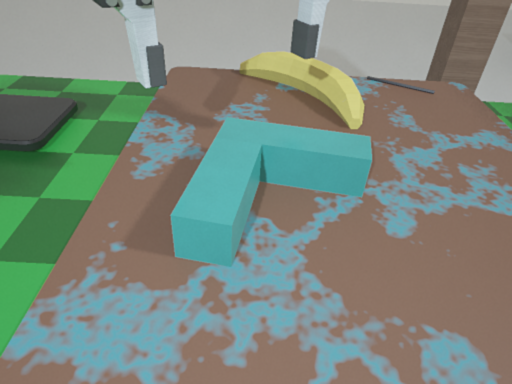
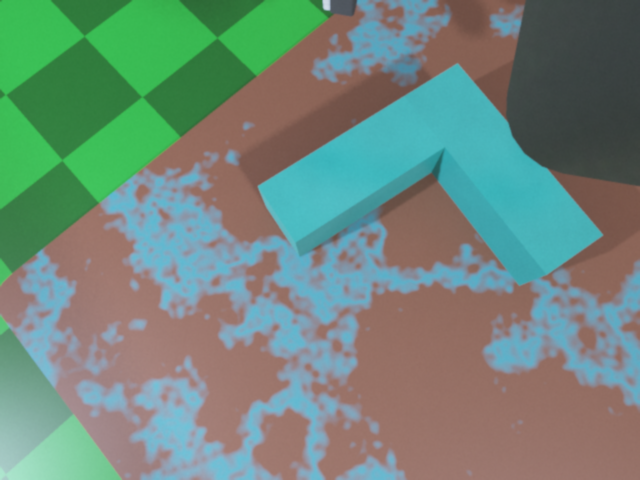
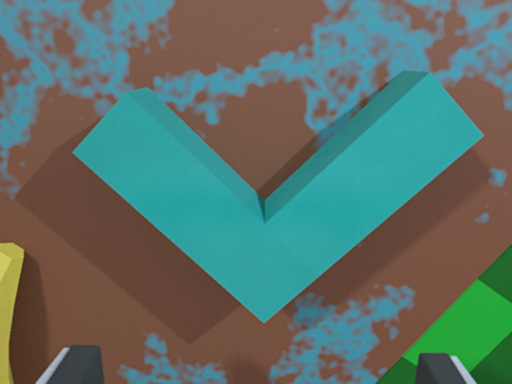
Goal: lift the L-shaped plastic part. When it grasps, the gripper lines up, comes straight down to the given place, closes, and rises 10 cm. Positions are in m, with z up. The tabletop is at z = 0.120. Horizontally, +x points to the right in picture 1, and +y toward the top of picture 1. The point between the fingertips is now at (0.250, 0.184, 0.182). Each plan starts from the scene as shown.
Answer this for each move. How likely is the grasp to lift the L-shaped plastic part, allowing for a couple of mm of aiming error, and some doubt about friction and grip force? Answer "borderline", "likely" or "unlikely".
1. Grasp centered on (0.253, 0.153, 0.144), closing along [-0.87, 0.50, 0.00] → borderline
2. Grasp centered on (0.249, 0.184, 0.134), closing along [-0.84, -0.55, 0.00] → unlikely
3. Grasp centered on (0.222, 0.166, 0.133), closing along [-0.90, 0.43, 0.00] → unlikely
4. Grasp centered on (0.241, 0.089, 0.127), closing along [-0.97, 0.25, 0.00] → likely
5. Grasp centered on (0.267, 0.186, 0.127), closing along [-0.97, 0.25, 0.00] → unlikely
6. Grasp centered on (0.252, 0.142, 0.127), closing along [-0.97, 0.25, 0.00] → likely
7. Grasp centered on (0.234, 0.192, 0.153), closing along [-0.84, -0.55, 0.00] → unlikely
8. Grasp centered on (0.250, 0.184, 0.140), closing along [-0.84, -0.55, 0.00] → unlikely
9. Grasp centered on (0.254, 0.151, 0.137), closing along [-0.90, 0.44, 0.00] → likely
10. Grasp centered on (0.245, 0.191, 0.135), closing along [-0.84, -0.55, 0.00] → unlikely
